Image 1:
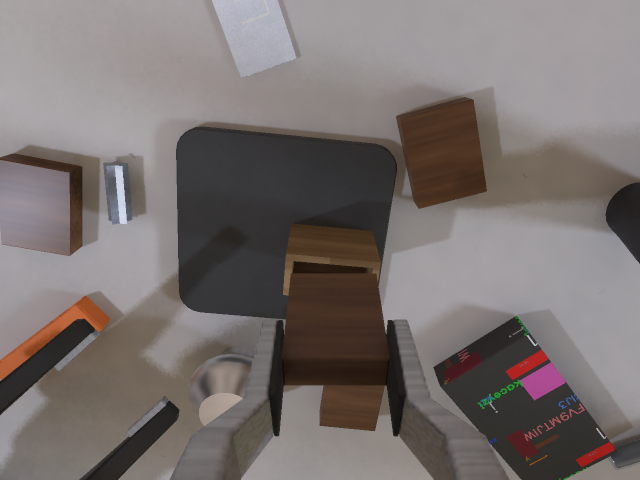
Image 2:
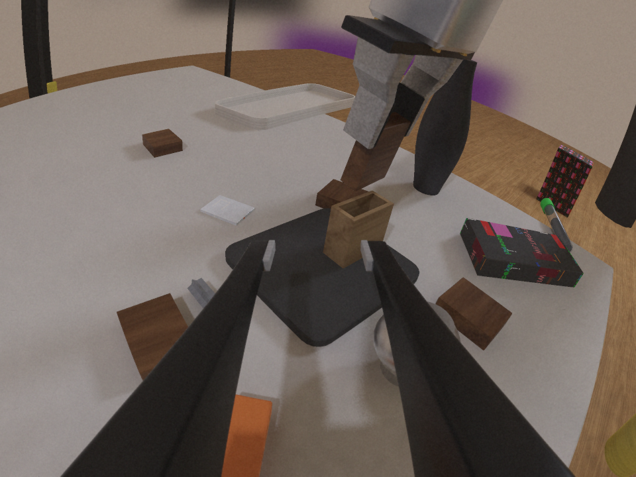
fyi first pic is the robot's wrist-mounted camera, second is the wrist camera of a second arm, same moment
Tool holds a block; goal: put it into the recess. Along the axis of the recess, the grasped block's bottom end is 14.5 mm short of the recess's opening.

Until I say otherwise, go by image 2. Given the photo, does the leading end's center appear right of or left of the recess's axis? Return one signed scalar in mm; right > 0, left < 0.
-3.8
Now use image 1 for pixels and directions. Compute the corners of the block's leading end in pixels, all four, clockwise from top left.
[292, 273], [374, 274], [373, 296], [293, 296]
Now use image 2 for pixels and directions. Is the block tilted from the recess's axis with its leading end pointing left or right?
left
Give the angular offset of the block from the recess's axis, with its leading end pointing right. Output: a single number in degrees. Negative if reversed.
-10
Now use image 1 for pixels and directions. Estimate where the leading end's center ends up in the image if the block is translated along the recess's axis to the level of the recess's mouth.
[332, 268]
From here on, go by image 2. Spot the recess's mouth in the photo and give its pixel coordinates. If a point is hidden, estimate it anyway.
[364, 204]
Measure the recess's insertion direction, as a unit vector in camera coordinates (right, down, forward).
[-0.13, 0.79, 0.59]
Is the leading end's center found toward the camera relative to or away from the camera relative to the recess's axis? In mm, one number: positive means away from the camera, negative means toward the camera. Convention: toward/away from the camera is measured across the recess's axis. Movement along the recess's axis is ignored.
2.7
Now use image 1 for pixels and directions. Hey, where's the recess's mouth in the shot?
[331, 278]
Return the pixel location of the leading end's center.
[333, 285]
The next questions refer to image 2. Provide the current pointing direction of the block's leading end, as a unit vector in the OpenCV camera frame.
[-0.27, 0.68, 0.68]
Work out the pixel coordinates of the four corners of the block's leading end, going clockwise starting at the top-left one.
[341, 180], [370, 168], [383, 177], [354, 191]
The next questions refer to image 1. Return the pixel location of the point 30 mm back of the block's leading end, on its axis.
[334, 348]
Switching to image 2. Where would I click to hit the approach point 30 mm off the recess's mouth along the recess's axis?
[374, 158]
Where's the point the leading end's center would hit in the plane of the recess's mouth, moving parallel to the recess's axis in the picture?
[358, 200]
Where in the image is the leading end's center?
[363, 179]
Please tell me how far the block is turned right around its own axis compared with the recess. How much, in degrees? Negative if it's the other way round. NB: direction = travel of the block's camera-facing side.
6
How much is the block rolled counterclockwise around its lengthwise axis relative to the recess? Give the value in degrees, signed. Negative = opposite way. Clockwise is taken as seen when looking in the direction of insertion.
6
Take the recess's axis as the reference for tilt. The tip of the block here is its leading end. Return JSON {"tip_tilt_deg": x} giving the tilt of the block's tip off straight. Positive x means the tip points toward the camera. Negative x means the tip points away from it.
{"tip_tilt_deg": -6}
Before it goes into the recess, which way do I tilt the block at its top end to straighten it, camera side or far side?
Far side
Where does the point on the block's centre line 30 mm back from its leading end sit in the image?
[382, 135]
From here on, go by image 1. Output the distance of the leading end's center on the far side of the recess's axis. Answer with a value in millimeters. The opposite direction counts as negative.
-4.6
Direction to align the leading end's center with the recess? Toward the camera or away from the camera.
away
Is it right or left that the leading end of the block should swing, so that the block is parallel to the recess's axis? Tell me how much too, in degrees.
left, 1 deg
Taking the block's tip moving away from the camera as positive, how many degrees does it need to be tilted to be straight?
11°
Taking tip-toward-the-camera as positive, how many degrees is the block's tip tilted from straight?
11 degrees
